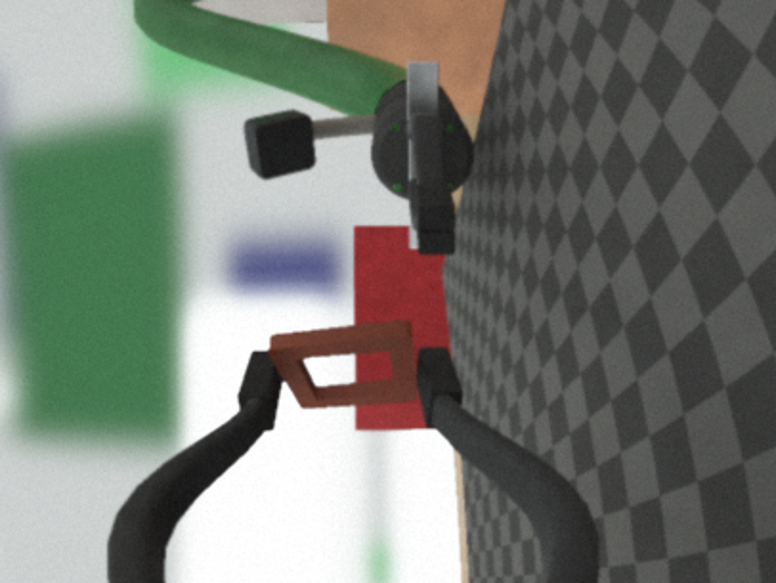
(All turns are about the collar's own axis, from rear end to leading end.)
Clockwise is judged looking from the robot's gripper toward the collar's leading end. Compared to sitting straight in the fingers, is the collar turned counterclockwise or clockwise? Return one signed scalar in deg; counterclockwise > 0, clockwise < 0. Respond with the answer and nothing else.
+8.8
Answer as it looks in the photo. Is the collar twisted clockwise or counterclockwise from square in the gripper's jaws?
Counterclockwise
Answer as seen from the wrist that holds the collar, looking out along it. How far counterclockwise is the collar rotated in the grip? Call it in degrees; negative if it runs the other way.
+8.8
